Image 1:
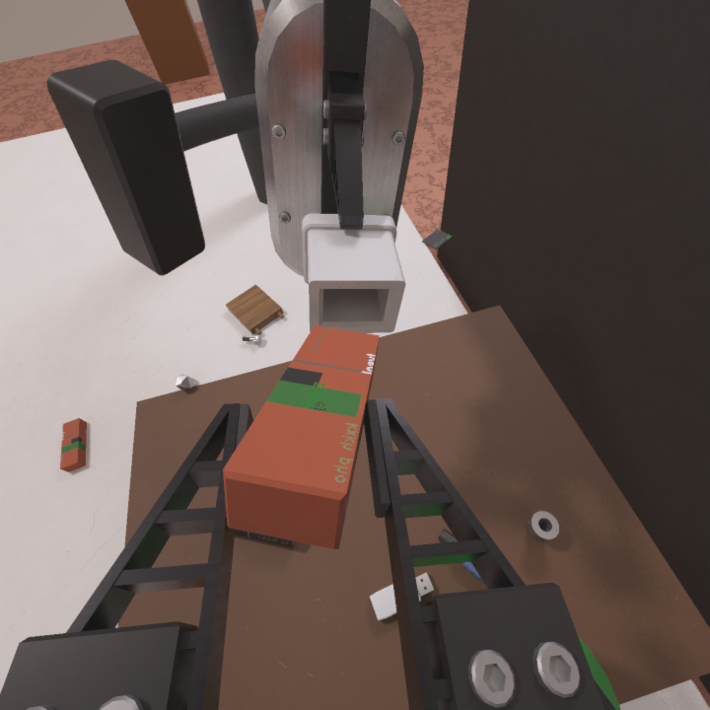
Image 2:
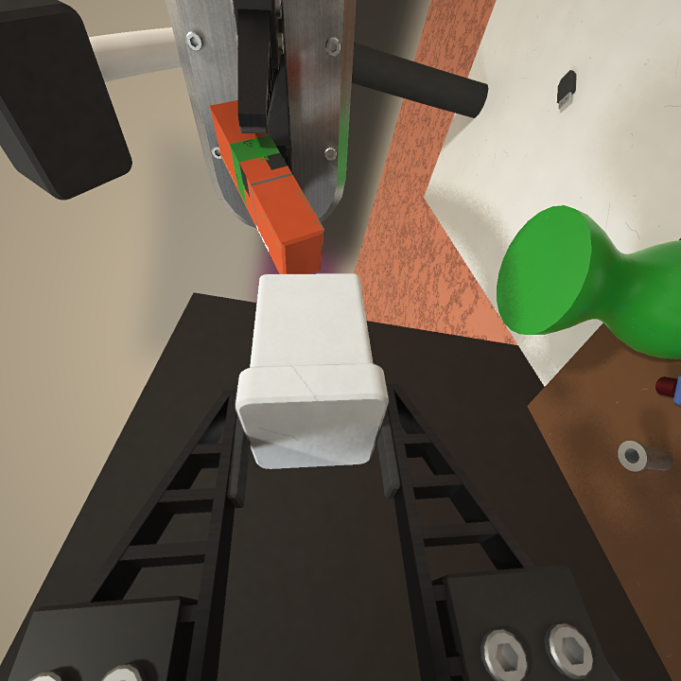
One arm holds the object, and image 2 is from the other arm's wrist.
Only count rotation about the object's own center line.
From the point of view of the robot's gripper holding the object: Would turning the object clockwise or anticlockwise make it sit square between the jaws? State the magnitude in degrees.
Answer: Anticlockwise, 4°
